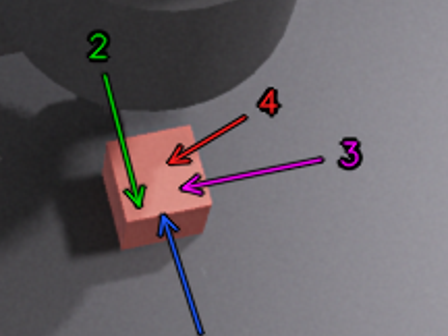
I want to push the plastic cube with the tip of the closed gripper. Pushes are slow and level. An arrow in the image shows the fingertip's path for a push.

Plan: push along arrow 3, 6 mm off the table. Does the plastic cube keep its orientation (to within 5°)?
Yes
